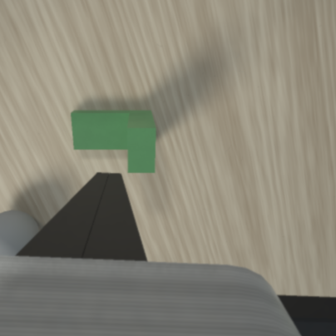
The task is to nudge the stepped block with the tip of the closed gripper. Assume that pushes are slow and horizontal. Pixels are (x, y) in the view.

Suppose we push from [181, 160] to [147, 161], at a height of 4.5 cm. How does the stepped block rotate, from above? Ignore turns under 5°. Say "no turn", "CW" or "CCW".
CW
